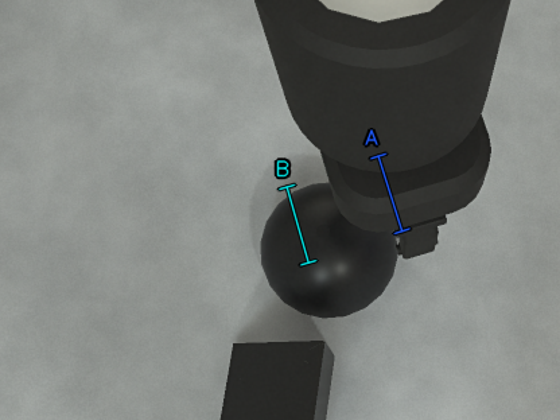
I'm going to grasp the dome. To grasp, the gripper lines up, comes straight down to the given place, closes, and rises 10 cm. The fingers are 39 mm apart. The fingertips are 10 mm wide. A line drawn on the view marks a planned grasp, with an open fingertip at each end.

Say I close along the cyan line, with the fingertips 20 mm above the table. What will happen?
A finger hits the dome on the way in.
